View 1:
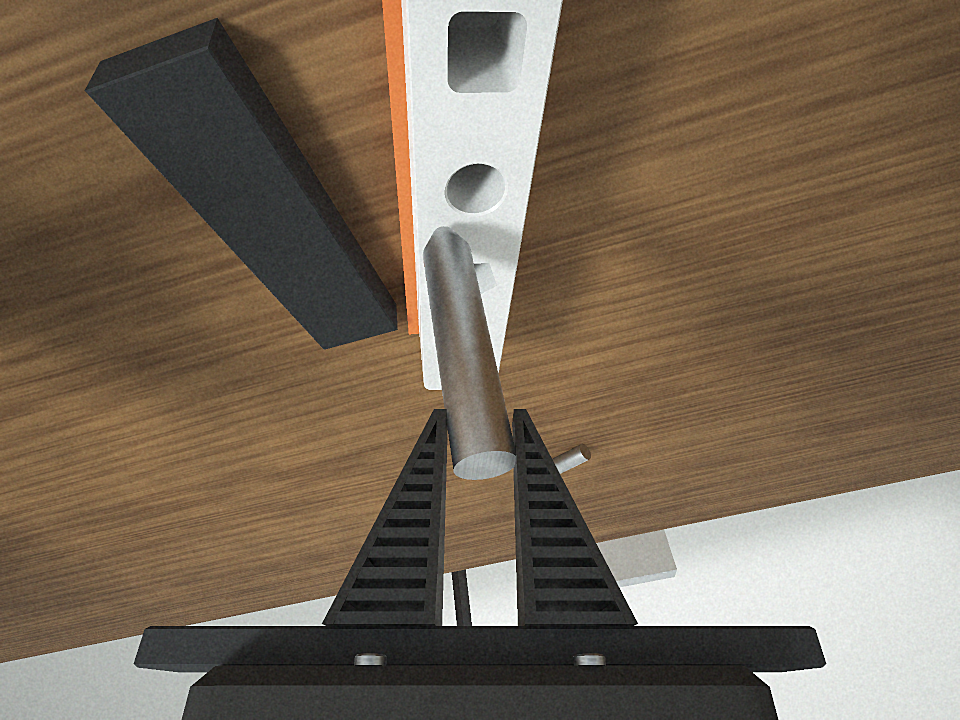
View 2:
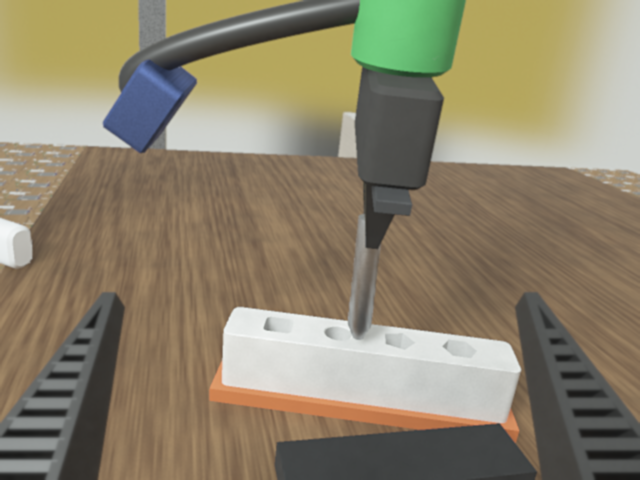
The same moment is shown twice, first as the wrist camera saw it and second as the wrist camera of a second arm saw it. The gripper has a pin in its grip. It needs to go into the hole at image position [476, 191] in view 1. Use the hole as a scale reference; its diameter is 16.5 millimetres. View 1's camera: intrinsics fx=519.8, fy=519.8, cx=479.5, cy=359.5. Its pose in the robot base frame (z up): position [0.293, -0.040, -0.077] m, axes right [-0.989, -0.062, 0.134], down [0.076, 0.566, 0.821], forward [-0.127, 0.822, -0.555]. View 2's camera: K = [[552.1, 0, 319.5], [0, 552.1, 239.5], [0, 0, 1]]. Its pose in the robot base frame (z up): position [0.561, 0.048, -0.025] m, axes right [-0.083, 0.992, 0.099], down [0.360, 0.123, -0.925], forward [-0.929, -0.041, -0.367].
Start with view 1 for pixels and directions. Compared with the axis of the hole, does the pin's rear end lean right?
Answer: yes
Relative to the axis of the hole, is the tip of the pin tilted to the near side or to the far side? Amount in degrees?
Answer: far side, 1.3 degrees
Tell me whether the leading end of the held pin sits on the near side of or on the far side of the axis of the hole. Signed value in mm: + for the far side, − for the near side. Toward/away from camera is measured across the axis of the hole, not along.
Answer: +9.7
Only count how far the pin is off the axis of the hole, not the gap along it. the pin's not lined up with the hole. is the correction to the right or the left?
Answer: to the right
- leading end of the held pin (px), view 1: [443, 234]
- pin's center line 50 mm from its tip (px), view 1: [469, 376]
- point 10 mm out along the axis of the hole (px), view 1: [481, 215]
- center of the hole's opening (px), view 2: [338, 332]
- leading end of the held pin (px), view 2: [357, 337]
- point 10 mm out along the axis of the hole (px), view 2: [340, 318]
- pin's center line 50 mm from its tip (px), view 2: [366, 257]
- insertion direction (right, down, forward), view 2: [-0.10, 0.92, 0.37]
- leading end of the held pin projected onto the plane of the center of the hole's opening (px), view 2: [357, 343]
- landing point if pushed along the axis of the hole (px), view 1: [441, 224]
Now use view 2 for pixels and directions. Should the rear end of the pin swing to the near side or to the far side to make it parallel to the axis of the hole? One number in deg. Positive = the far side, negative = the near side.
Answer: -1.5
